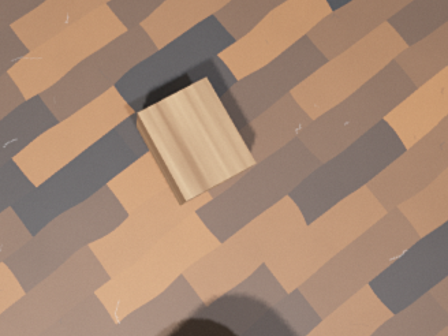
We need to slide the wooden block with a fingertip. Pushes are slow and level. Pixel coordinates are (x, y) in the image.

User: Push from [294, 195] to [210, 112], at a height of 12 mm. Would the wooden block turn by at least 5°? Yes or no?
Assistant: Yes
